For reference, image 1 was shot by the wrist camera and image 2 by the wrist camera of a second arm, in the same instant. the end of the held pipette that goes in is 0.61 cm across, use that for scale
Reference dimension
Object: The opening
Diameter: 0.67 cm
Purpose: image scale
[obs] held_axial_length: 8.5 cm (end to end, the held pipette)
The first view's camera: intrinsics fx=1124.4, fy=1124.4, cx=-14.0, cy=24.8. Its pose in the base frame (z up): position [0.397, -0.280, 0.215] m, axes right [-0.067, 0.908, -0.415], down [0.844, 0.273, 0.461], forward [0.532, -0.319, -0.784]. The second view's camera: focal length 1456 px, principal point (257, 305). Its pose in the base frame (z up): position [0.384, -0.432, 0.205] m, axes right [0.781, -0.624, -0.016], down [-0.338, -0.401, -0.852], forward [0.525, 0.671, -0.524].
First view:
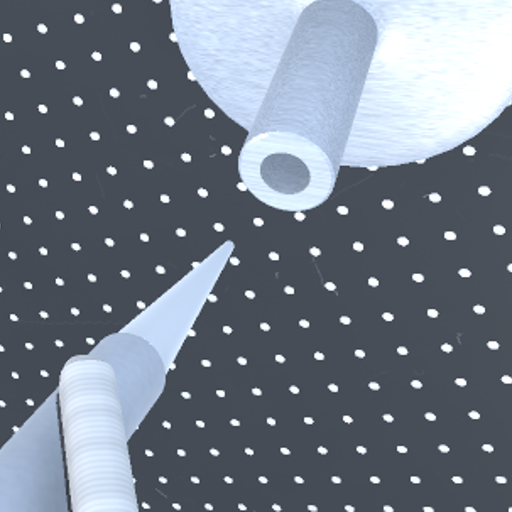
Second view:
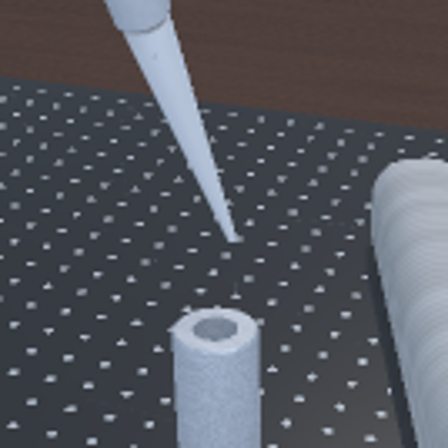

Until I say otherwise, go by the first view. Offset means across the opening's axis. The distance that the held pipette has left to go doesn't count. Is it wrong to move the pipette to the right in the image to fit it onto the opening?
No
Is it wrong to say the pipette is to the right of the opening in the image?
Yes
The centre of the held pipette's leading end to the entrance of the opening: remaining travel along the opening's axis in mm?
16.2 mm
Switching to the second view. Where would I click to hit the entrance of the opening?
(215, 328)
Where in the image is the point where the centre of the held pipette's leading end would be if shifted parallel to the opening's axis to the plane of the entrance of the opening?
(235, 335)
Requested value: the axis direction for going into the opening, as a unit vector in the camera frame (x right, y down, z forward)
[0.02, 0.85, 0.52]
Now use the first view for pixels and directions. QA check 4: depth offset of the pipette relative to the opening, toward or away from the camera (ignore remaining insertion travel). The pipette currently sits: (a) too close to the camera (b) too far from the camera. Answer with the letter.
b
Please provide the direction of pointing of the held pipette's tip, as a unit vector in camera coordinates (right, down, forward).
[0.42, -0.10, 0.90]
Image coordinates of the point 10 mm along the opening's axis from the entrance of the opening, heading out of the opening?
(268, 218)
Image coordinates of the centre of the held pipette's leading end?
(229, 245)
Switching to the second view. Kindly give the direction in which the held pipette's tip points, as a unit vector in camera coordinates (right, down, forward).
[0.25, 0.64, 0.72]
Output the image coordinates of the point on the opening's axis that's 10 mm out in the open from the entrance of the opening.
(213, 270)
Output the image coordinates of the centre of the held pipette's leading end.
(232, 239)
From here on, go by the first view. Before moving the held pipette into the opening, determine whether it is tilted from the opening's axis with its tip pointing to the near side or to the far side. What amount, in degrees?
Far side, 21 degrees
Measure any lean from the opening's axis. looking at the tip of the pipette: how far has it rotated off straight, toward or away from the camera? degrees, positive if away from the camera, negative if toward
+21°
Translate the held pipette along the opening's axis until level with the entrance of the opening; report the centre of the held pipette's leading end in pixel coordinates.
(258, 172)
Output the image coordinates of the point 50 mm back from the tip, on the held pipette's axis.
(92, 413)
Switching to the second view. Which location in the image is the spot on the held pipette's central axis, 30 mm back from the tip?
(168, 78)
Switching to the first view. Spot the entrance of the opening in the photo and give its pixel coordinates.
(285, 173)
